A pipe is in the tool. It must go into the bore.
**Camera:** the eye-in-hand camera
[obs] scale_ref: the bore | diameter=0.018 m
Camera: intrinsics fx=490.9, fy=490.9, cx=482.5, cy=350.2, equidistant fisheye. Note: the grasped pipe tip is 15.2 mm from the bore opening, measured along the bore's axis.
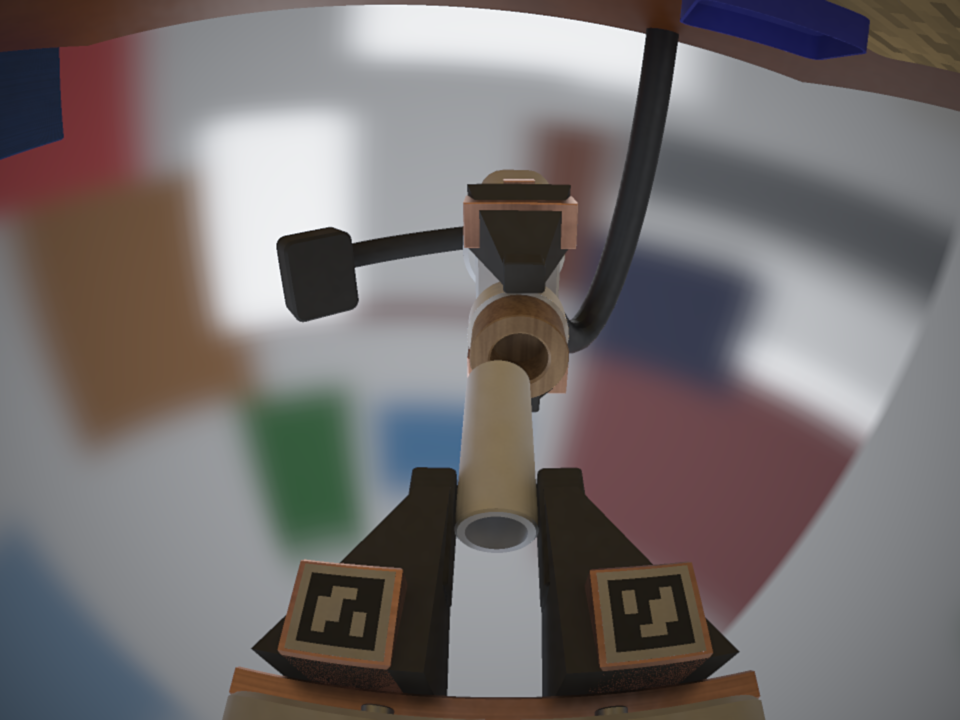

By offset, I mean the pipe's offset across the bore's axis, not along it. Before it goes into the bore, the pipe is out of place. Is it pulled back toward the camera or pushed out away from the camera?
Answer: Pulled back
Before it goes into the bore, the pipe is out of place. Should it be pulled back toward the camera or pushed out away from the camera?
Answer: Pushed out
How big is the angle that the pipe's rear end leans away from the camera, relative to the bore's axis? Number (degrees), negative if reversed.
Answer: 5
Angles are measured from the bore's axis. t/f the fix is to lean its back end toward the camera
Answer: true
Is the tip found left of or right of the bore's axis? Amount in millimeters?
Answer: 6 mm left
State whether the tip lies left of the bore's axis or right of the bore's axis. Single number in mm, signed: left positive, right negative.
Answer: 6
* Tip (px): [498, 385]
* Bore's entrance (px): [519, 360]
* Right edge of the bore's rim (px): [548, 359]
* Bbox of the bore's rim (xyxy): [490, 334, 548, 383]
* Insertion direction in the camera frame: [0.03, -0.52, 0.85]
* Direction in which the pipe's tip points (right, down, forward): [0.03, -0.60, 0.80]
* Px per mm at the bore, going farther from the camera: 2.8
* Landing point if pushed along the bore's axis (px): [498, 356]
